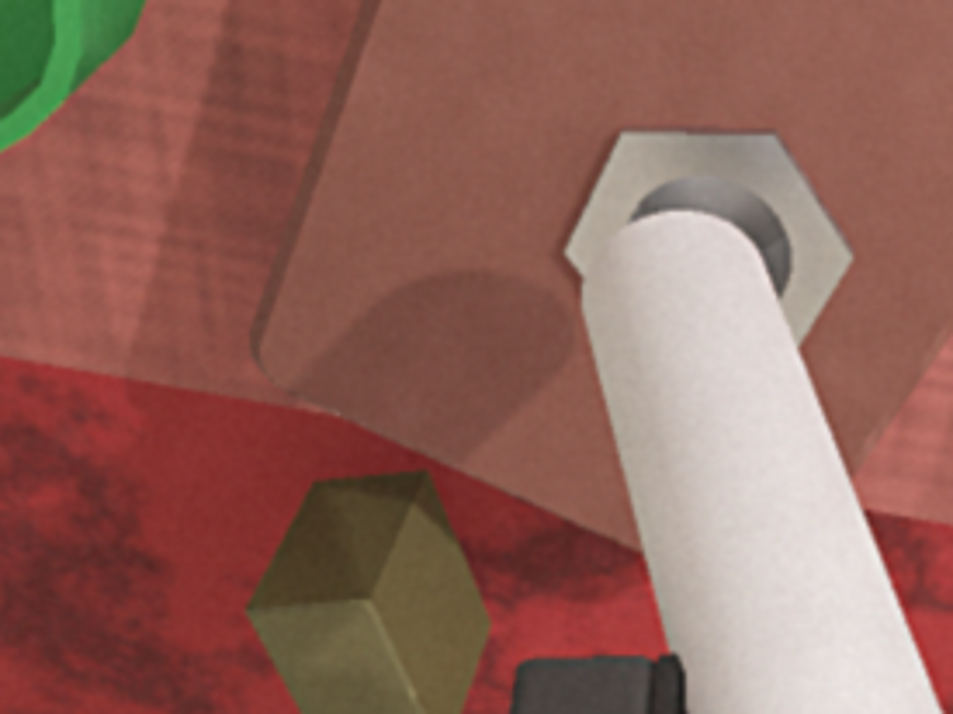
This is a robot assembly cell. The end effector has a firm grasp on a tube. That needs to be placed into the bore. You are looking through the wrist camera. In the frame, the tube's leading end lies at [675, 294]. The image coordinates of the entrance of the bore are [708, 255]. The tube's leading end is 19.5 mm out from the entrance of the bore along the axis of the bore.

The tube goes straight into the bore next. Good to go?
Not yet. Swing the tube's tail end 19 degrees to the left, pivoting on its leading end. Shift the tube 2.2 mm to the right and 5.6 mm away from the viewer. Then push it straight in.

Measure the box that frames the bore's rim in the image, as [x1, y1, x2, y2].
[624, 176, 792, 329]

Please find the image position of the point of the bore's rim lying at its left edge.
[626, 229]

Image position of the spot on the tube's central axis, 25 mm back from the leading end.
[727, 455]

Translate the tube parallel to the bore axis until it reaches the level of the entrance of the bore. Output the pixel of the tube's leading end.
[700, 204]

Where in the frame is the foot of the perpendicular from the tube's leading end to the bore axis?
[684, 347]

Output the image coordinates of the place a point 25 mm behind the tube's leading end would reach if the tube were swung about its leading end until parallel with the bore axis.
[634, 438]

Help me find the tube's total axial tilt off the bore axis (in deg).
19 degrees
